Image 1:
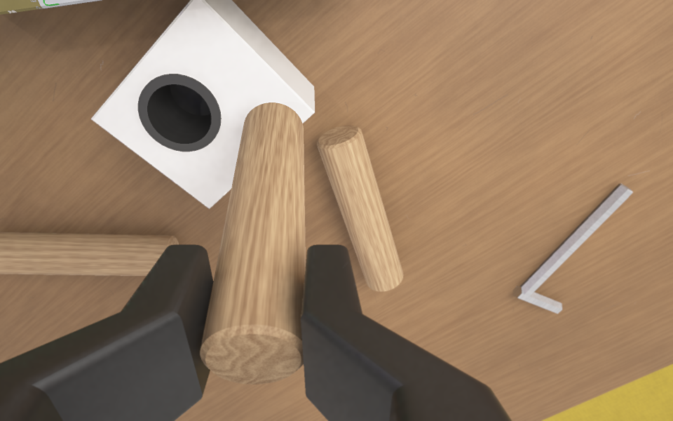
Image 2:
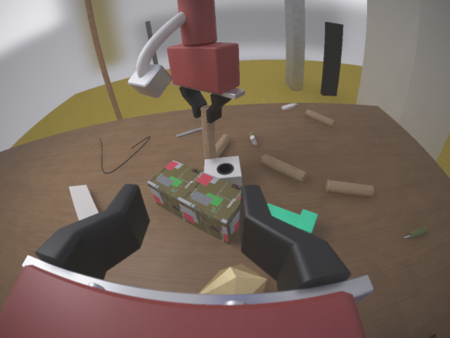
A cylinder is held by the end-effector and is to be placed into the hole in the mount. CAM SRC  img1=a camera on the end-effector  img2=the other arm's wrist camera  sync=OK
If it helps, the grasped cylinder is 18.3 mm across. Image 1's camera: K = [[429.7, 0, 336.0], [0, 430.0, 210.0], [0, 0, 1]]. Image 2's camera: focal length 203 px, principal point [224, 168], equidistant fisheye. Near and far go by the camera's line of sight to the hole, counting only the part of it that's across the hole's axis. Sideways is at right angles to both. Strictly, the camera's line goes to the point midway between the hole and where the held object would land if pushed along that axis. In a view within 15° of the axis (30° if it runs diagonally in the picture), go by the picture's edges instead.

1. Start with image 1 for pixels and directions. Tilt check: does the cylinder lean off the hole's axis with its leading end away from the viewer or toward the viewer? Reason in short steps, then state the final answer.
Leading end at [273, 127]
50 mm back along its center line: [264, 241]
If it were straight, that would be at [257, 217]
The difference has a component of 21.7 px away from the viewer
At about 3.82 px/mm, that's 21.7 / 3.82 = 5.7 mm
Its tail end leans asin(5.7 / 50) = 7° that way, so its leading end points toward the viewer
=> toward

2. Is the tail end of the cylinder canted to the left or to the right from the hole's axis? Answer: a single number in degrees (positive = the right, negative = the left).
5

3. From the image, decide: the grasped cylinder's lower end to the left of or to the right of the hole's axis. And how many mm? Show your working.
Leading end at [273, 127], hole at [179, 115]
Gap along the axis ≈ 8.6 mm
Pushed straight in, it lands at [275, 117]
Its miss has a component of 89.0 px to the right
Scale that way ≈ 3.23 px/mm
Offset = 89.0 / 3.23 = 27.6 mm
=> 27.6 mm right
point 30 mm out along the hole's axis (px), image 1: [151, 155]
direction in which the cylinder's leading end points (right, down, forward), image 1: [-0.07, -0.65, 0.76]
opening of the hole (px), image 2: [225, 168]
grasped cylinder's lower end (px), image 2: [210, 156]
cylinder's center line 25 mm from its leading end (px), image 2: [209, 141]
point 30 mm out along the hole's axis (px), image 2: [223, 152]
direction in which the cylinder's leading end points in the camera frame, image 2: [0.01, 0.83, 0.56]
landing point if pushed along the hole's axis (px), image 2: [210, 160]
